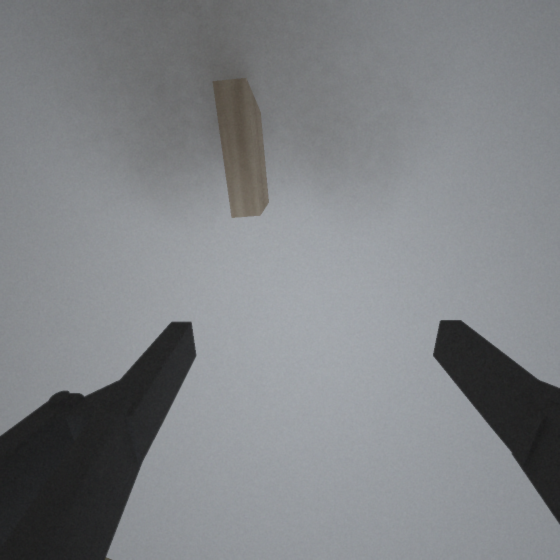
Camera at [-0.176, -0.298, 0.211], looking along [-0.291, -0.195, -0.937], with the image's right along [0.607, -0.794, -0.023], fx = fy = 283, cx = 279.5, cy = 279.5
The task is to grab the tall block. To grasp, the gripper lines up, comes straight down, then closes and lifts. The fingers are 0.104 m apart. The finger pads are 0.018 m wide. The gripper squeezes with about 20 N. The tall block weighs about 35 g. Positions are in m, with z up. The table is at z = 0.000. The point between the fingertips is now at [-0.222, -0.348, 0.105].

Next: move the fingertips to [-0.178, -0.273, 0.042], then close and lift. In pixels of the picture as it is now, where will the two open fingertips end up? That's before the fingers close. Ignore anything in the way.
[152, 149] and [343, 145]

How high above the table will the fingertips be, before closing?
0.042 m

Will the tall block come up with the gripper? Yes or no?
Yes

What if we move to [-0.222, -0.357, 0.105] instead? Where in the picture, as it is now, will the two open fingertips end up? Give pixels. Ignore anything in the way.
[211, 350] and [450, 349]

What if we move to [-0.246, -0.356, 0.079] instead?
[197, 350] and [387, 350]

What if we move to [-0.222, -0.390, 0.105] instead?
[270, 387] and [499, 387]

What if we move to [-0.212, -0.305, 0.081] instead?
[142, 250] and [362, 247]
